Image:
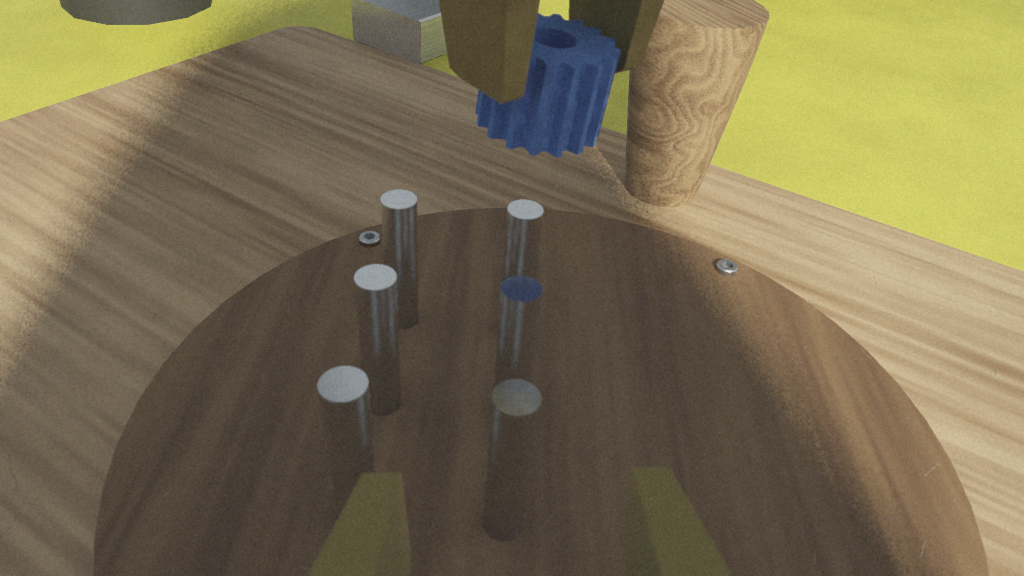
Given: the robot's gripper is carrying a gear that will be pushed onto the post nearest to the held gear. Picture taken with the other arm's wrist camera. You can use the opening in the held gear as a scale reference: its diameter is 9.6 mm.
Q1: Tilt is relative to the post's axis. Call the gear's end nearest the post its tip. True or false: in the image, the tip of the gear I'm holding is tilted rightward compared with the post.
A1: False
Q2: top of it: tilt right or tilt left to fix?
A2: left
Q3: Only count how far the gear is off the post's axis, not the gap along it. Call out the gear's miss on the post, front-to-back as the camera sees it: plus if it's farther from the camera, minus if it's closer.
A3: -1 mm
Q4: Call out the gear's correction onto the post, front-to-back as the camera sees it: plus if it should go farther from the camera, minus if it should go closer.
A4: +1 mm
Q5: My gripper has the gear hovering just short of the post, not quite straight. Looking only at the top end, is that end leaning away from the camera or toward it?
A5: Toward the camera.
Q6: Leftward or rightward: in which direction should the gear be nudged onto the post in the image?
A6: Leftward
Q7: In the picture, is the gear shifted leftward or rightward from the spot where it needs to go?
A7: It's shifted rightward.
